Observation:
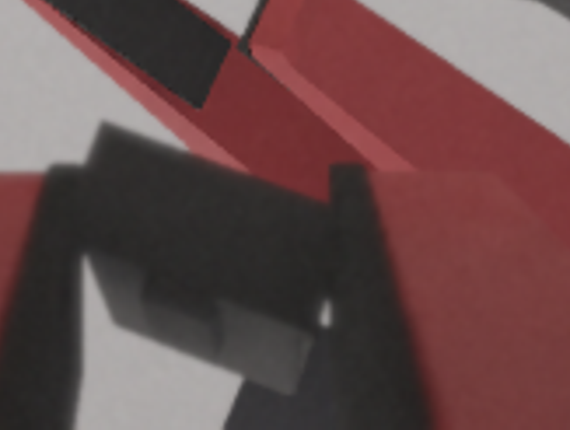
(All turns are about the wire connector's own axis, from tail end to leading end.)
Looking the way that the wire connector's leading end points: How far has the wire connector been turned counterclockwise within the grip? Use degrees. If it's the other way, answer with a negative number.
-20.3
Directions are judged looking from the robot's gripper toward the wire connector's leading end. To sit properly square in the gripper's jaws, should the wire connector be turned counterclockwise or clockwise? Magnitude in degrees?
counterclockwise, 20.3°
